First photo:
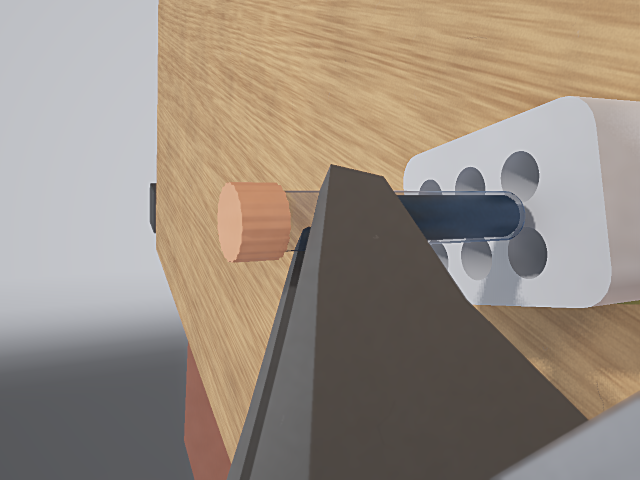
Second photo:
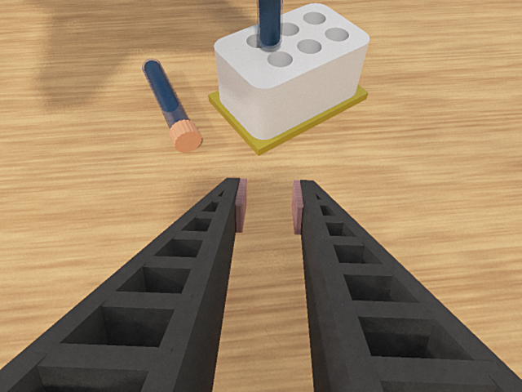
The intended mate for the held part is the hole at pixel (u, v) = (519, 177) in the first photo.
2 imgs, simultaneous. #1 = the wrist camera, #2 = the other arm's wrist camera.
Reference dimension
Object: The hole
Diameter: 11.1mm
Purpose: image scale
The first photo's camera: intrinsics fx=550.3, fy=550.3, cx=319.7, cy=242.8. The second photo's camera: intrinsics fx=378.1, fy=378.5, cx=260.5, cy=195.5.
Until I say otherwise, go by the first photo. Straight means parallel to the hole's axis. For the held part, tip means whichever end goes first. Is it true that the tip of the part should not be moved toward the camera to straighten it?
No

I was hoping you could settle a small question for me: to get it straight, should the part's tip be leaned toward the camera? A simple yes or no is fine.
Yes

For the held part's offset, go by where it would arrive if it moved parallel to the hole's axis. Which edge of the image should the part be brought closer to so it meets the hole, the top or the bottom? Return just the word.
top

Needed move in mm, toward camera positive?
-1 mm

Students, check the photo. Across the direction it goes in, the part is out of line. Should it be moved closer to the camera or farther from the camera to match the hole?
Farther
